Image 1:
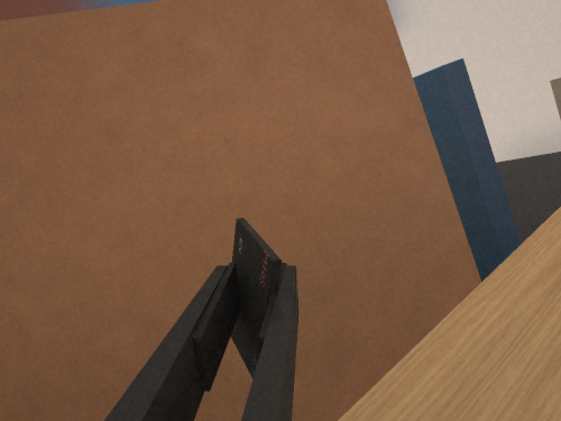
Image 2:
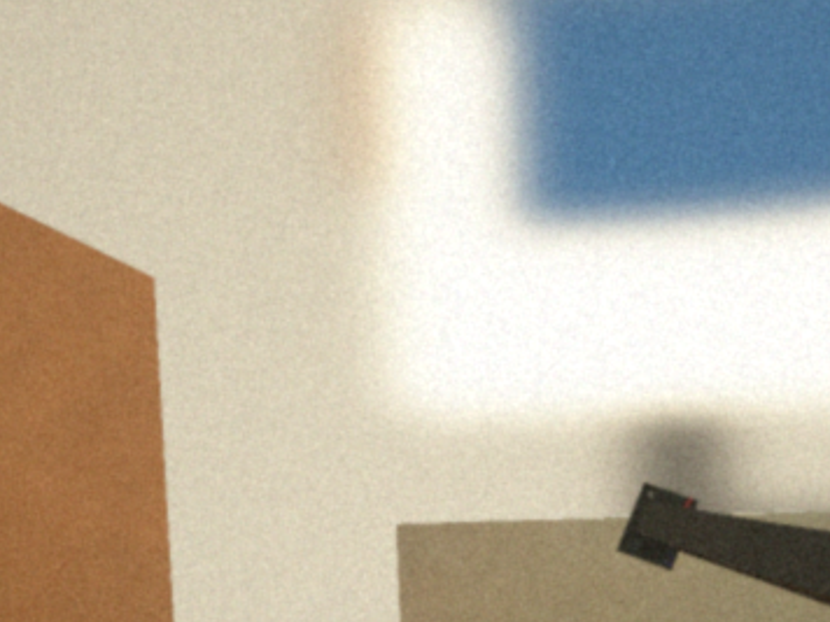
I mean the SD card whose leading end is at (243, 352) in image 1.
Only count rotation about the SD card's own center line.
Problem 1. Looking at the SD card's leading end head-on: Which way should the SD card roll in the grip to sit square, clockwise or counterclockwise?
counterclockwise
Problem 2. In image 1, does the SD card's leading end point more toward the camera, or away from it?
away
